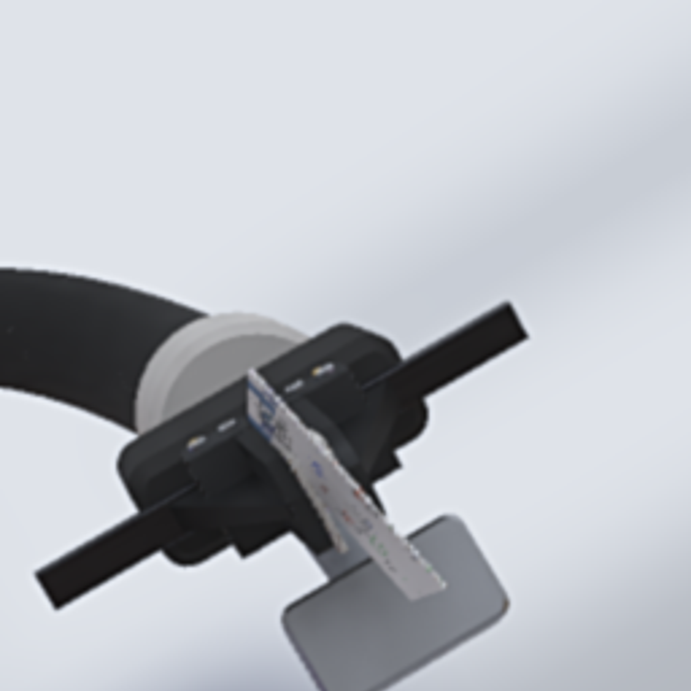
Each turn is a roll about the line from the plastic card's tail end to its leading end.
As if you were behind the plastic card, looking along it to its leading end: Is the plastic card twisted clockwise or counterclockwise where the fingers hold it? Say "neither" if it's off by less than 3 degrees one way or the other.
clockwise
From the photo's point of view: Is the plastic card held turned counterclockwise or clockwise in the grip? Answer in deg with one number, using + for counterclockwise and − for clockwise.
+12
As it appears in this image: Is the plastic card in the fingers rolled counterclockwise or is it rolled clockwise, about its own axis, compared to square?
counterclockwise
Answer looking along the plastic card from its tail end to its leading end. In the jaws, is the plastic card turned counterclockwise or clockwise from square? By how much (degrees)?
clockwise, 12 degrees
